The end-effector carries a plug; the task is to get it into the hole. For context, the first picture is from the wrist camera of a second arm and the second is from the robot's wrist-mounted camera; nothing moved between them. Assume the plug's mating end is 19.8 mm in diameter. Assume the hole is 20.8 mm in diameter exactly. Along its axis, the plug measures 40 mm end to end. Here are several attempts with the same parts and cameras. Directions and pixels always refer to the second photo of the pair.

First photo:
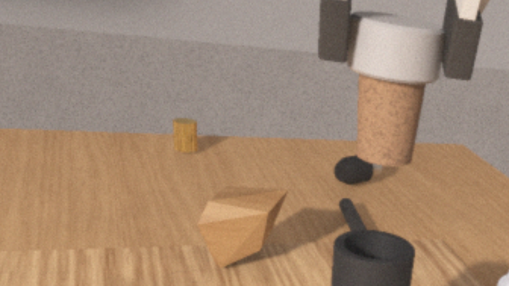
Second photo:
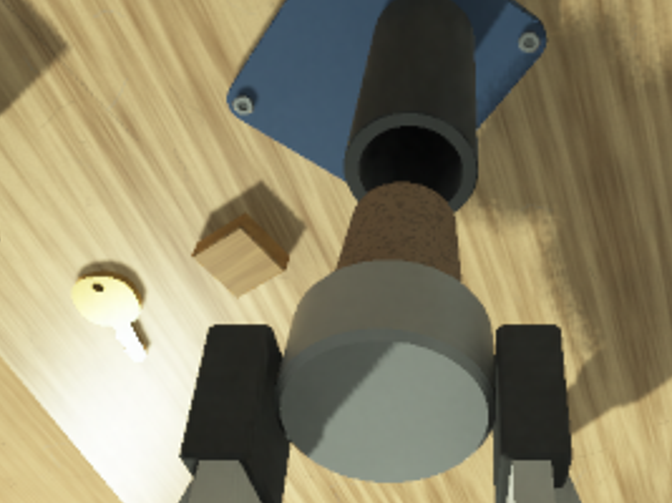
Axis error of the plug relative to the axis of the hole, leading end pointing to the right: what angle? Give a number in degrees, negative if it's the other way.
0
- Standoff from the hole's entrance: 2.78 cm

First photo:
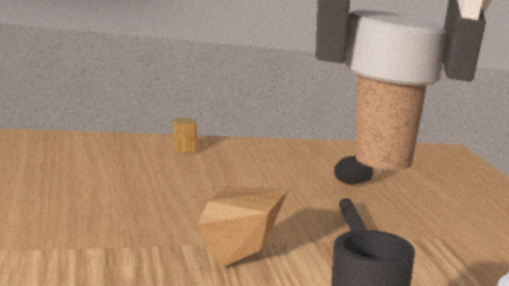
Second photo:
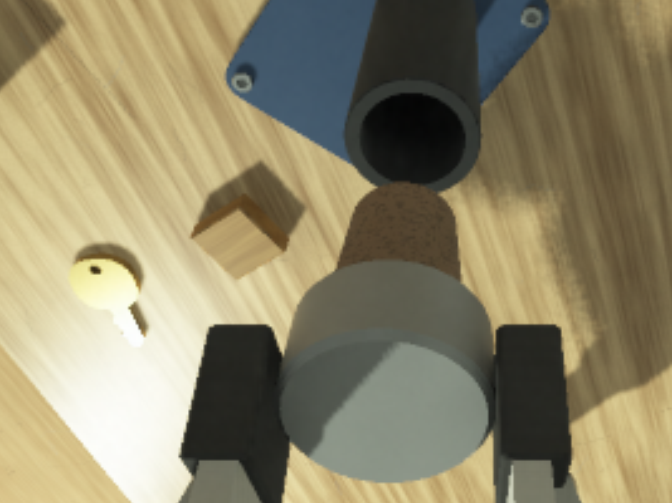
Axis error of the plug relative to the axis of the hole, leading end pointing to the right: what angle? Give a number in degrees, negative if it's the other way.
0
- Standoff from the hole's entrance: 2.87 cm

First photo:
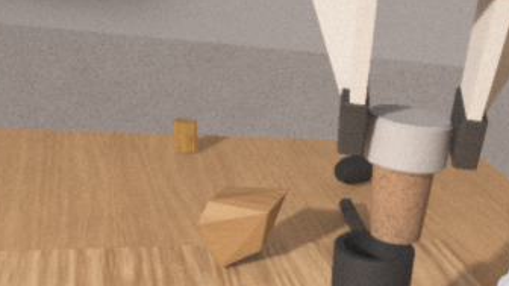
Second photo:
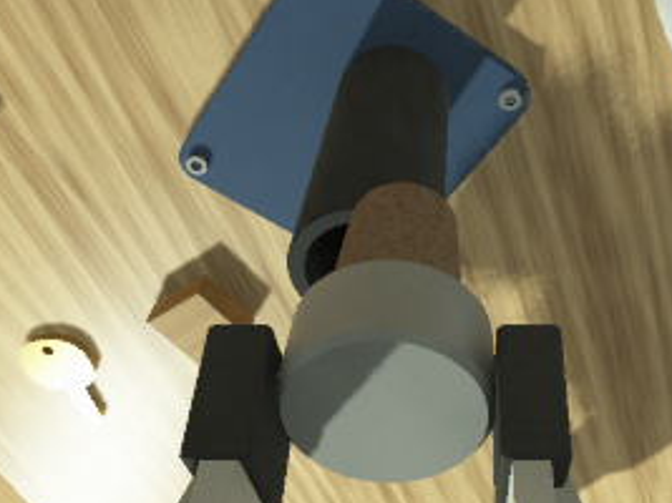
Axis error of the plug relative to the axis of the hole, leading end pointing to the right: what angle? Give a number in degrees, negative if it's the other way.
0
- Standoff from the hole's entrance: 0.06 cm

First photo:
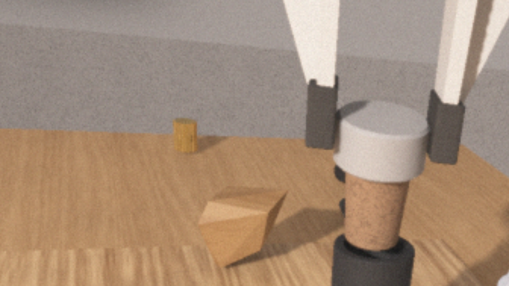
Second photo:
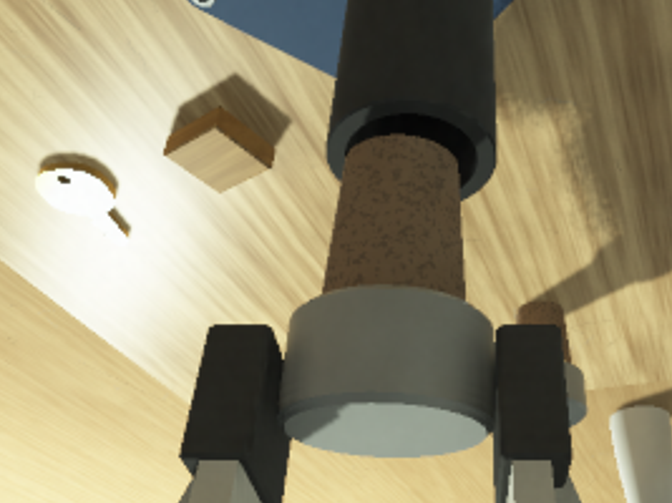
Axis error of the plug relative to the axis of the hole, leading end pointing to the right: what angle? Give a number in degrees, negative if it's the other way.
0
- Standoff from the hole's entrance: 0.27 cm

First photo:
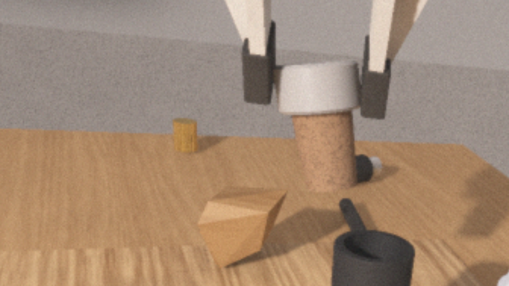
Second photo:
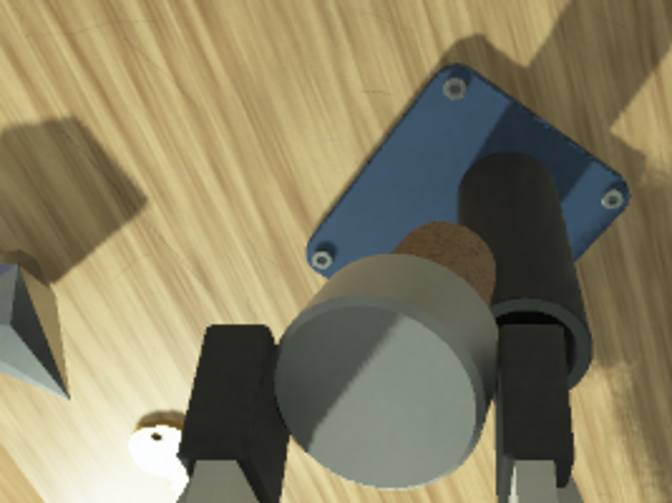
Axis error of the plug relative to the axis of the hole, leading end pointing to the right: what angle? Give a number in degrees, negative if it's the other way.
11
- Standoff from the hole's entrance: 0.97 cm

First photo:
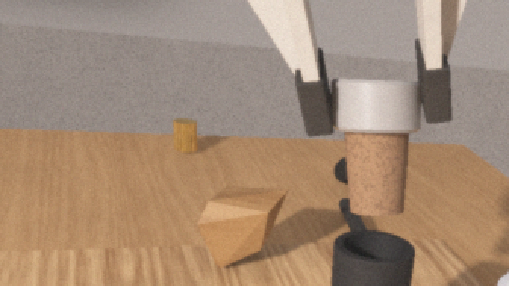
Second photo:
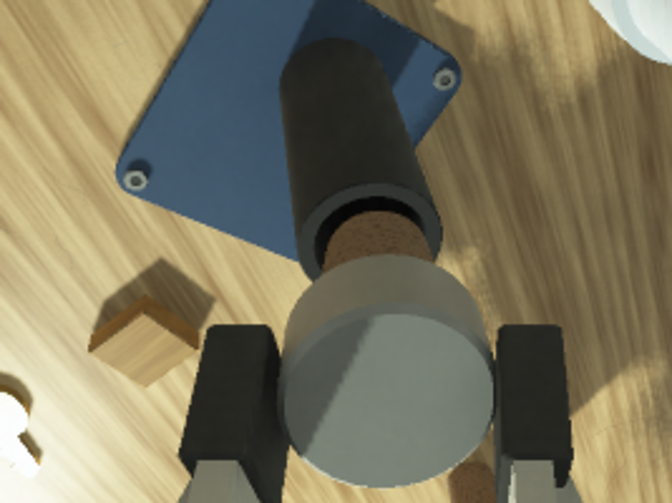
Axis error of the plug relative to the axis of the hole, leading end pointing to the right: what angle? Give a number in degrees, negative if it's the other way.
4
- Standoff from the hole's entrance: 1.03 cm
